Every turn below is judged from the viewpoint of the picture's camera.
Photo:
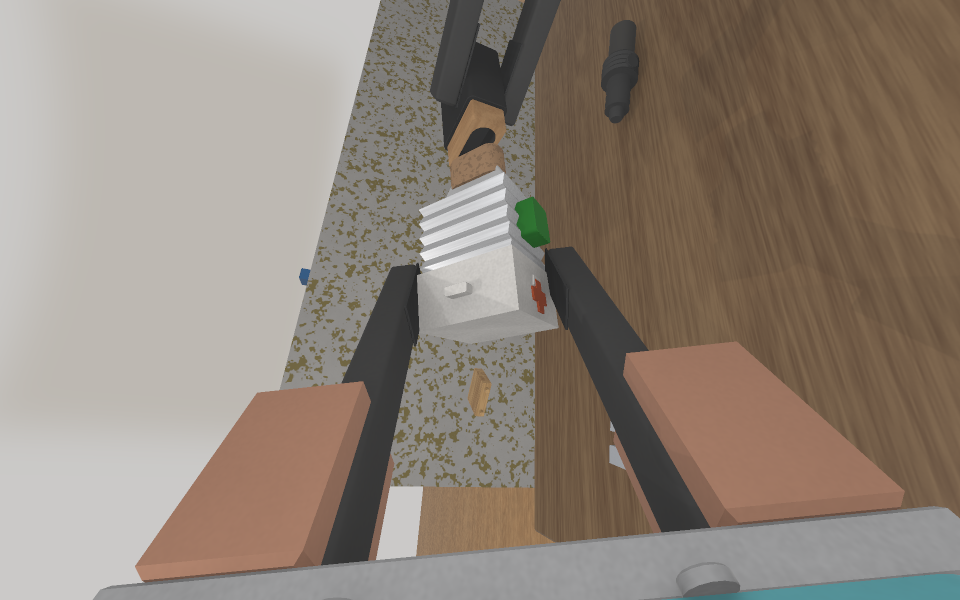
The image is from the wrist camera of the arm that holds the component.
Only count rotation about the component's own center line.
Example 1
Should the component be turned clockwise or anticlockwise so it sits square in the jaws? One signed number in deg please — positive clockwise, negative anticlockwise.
28.3
